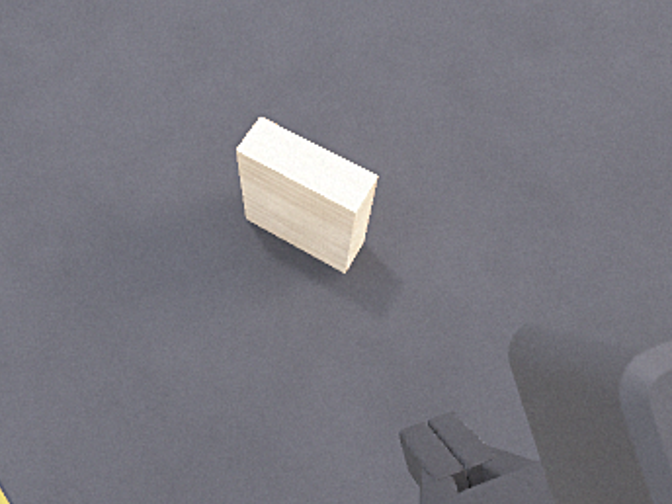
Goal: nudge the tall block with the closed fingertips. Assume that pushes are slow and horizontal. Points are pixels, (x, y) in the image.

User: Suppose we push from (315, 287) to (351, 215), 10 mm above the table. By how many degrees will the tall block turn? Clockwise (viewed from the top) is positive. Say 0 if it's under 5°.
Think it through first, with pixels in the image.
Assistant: In the image, it goes mostly up.
The center of mass is at (305, 199). Projected to the push's height, it's at (304, 222).
The push's line passes right of the center of mass.
Pushing up, right of the center of mass, turns it counterclockwise.
Answer: -48
